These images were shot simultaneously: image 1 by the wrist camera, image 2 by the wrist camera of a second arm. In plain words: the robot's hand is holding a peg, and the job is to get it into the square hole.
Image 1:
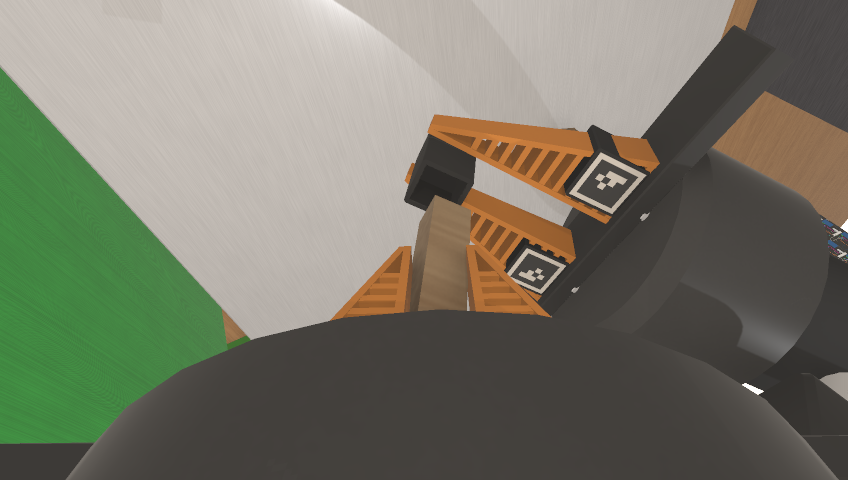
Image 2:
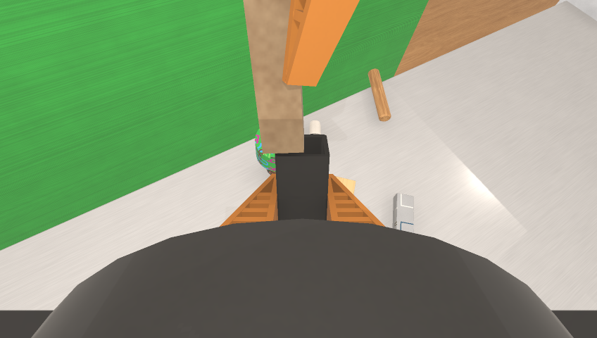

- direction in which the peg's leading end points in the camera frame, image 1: [0.10, -0.66, 0.75]
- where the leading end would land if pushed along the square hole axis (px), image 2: (284, 151)
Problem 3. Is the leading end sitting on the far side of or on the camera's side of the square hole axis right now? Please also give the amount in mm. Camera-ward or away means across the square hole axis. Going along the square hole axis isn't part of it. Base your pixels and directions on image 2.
camera's side, 4.6 mm
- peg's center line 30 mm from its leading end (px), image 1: (435, 294)
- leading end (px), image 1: (444, 216)
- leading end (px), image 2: (284, 143)
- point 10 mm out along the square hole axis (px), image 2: (302, 112)
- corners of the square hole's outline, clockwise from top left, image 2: (282, 136), (321, 136), (324, 153), (280, 153)
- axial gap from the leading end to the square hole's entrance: 2.5 mm
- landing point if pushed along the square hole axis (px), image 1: (445, 211)
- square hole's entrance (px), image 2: (302, 144)
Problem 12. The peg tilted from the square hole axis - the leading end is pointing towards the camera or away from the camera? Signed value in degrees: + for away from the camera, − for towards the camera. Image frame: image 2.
+3
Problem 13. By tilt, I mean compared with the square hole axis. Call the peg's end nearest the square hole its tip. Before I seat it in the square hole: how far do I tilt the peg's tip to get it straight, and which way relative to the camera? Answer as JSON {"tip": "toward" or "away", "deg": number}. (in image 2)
{"tip": "toward", "deg": 3}
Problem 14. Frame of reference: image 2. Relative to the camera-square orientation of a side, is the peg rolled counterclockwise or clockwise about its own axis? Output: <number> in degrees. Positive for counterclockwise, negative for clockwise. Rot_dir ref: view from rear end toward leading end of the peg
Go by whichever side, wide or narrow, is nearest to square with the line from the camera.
-6
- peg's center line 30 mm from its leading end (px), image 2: (275, 29)
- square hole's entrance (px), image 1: (438, 191)
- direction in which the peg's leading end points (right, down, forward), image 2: [0.04, 0.85, 0.53]
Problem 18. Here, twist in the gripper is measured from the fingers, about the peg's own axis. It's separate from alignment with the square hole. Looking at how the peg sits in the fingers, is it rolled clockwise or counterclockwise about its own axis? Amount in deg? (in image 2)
clockwise, 26°
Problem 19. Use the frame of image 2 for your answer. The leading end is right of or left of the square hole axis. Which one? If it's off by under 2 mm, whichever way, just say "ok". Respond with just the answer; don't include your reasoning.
left
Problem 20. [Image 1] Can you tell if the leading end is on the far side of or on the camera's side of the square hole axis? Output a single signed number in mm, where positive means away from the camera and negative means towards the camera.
+6.2
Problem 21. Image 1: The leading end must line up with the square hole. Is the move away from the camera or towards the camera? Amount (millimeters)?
towards, 6.2 mm
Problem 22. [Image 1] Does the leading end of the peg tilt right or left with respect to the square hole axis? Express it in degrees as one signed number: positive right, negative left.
-2
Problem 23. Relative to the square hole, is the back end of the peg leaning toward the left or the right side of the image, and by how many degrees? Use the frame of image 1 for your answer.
Toward the right side, 2 degrees
